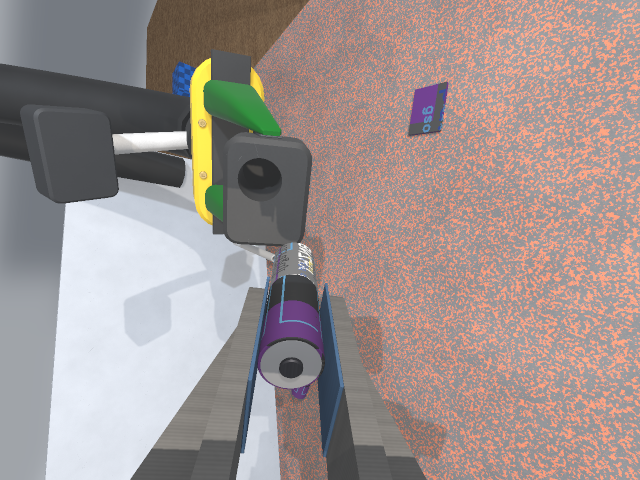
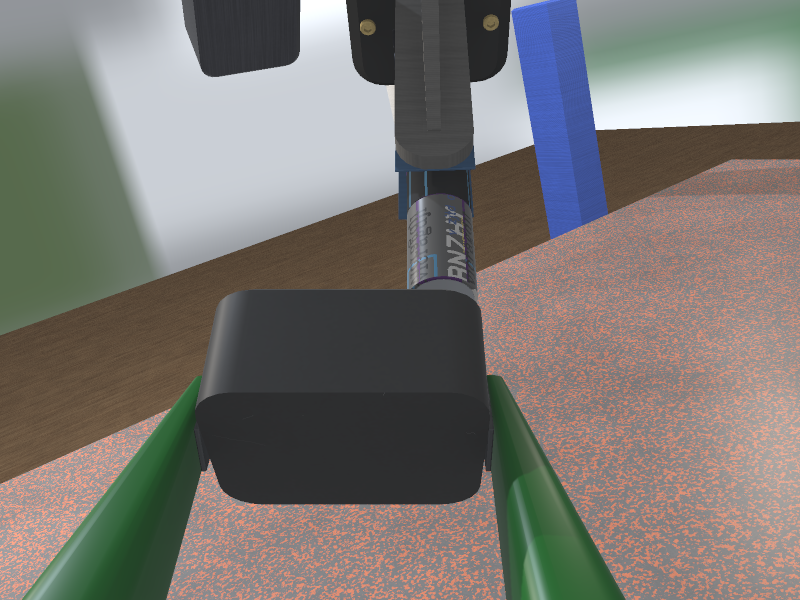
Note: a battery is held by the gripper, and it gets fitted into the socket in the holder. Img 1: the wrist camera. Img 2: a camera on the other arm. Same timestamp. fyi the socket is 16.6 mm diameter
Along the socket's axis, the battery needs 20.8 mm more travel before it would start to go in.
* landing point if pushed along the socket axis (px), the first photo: [292, 238]
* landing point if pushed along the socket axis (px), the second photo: [446, 384]
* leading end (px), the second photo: [442, 300]
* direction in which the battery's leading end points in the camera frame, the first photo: [-0.06, -0.38, 0.92]
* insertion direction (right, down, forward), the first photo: [-0.12, -0.39, 0.91]
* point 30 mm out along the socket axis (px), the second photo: [326, 217]
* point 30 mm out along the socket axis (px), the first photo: [254, 202]
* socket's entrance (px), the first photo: [260, 180]
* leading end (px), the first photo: [294, 260]
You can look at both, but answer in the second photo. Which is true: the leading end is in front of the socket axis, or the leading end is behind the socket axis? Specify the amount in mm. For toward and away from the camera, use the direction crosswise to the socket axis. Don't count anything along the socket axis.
13.3 mm behind
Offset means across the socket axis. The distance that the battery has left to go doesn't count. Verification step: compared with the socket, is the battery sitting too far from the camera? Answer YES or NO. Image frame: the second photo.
YES
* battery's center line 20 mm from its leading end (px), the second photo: [439, 227]
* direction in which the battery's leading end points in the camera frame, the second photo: [0.00, 0.78, -0.62]
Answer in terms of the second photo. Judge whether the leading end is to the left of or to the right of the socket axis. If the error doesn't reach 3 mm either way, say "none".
right
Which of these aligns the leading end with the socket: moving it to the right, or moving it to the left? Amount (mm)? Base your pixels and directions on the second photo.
23.4 mm left
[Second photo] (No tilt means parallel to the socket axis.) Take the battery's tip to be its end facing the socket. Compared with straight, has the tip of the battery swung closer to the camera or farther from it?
farther
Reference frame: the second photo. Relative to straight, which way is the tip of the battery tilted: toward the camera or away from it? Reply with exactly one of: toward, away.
away
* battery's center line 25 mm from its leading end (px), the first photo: [293, 299]
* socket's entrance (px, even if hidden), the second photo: [314, 336]
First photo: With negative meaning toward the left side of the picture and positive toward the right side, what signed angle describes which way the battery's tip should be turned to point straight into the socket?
-3°
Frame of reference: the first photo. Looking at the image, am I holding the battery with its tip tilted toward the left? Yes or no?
No
